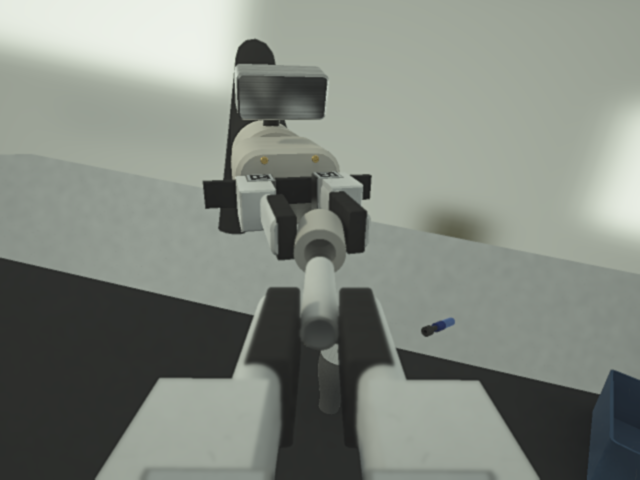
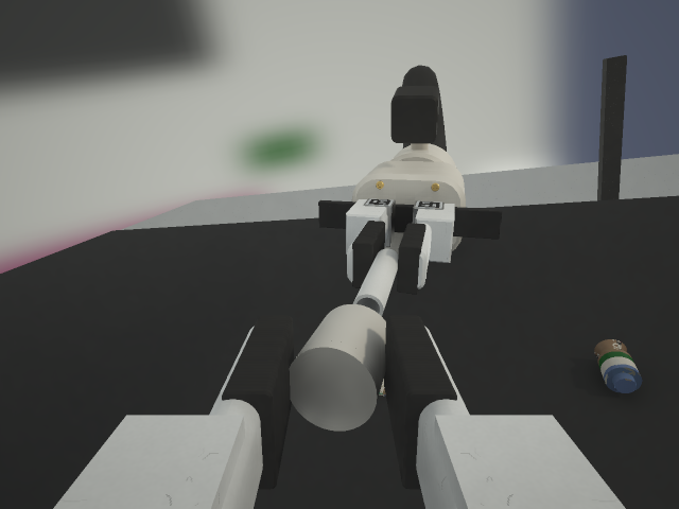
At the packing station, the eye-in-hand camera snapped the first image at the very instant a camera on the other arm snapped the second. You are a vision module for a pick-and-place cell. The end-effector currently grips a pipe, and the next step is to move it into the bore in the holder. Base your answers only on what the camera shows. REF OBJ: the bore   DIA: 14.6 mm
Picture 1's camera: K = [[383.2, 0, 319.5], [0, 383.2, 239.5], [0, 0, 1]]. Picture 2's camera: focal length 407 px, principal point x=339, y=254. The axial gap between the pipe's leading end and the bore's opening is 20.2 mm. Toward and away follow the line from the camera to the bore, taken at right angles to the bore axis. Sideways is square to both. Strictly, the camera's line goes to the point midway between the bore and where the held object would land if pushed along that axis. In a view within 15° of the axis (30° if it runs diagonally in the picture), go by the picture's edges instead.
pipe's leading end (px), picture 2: x=367, y=308
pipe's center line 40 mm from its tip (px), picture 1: x=319, y=319
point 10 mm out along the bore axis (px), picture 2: x=362, y=325
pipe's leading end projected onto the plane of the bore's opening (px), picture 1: x=320, y=249
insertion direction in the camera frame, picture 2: [-0.26, 0.25, -0.93]
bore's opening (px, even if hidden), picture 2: x=355, y=339
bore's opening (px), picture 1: x=319, y=253
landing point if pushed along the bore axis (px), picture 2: x=355, y=332
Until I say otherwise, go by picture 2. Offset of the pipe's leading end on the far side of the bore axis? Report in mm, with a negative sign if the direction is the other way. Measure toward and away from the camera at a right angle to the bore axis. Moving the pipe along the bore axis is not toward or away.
-2.0
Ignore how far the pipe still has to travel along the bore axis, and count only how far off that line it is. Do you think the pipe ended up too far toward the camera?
Yes
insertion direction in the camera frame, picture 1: [0.00, -0.39, 0.92]
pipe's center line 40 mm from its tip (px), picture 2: x=385, y=266
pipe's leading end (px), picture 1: x=319, y=270
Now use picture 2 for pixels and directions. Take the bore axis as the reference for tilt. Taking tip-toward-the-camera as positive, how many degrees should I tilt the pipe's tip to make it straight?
6 degrees
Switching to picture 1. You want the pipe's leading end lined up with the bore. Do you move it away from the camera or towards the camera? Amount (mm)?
away, 2.1 mm
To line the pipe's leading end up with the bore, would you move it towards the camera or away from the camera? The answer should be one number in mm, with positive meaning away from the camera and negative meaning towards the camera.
2.1
